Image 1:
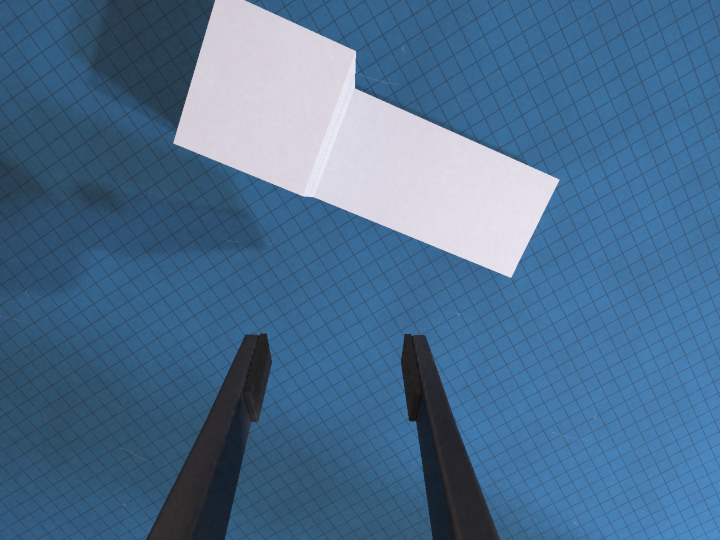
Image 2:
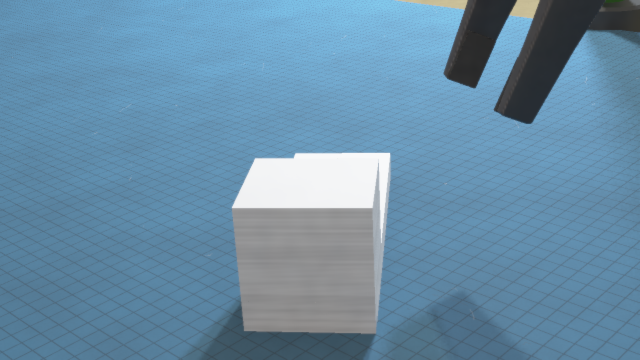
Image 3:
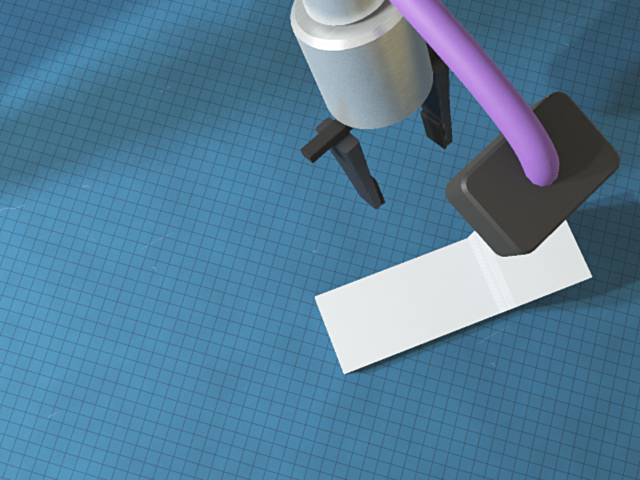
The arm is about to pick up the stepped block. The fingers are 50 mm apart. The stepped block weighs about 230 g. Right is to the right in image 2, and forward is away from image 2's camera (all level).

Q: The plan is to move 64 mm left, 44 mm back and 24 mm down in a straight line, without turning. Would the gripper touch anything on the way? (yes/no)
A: yes
